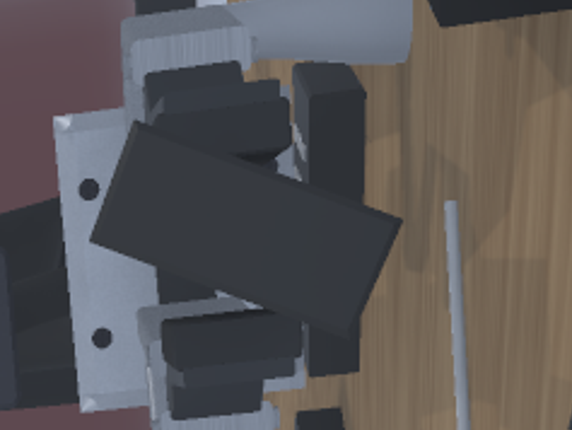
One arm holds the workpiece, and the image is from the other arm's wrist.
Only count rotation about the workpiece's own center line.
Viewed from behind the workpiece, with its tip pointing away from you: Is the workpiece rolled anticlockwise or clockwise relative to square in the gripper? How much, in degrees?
27° anticlockwise
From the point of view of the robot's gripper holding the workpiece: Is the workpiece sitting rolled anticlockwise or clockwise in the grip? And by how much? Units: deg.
27° anticlockwise
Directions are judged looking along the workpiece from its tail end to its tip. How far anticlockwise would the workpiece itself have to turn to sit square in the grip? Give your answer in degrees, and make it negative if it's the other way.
-27
